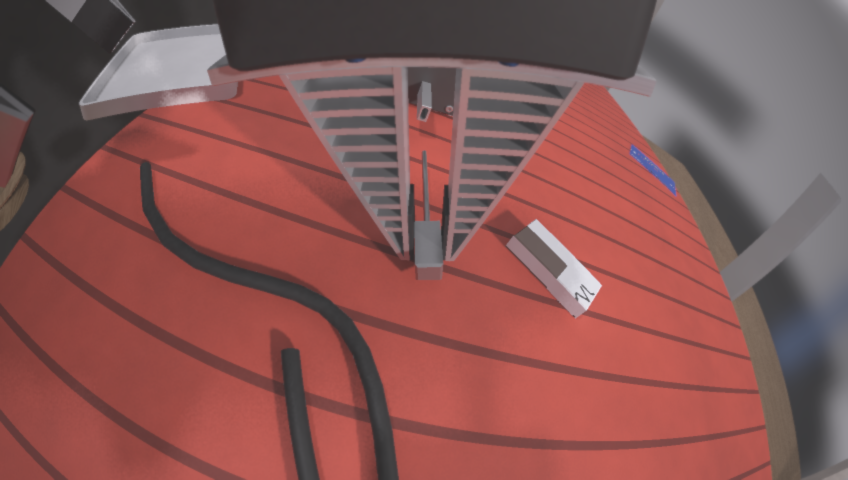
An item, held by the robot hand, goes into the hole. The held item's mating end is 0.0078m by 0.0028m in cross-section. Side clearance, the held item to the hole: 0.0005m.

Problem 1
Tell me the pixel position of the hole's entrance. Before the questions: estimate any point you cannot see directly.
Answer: (424, 113)
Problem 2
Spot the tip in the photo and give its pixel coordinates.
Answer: (424, 155)
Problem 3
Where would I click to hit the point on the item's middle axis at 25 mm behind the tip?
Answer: (425, 184)
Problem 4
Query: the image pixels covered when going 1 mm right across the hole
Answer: 1.6
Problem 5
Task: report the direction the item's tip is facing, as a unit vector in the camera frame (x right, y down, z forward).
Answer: [-0.03, -0.75, 0.66]
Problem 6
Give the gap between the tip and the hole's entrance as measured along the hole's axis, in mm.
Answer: 34 mm
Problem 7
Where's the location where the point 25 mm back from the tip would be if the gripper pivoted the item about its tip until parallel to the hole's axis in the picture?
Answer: (423, 184)
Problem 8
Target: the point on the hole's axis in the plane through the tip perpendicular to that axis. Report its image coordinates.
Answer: (423, 143)
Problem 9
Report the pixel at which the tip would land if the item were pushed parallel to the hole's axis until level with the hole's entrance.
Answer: (424, 125)
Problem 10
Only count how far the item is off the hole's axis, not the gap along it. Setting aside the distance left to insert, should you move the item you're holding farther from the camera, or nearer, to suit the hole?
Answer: Nearer
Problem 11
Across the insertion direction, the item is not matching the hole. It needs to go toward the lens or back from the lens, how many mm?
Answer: Toward the lens, 9 mm.
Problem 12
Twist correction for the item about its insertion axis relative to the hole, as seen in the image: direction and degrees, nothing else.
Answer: clockwise 17.6°
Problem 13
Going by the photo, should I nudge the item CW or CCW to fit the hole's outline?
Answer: Nudge it 17.6° CW.
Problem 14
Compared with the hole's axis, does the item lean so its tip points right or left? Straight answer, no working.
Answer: Left
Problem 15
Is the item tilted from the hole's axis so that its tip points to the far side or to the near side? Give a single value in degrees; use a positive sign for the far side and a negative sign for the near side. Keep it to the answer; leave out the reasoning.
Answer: 0.8
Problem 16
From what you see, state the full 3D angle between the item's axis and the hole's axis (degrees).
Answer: 1.7°
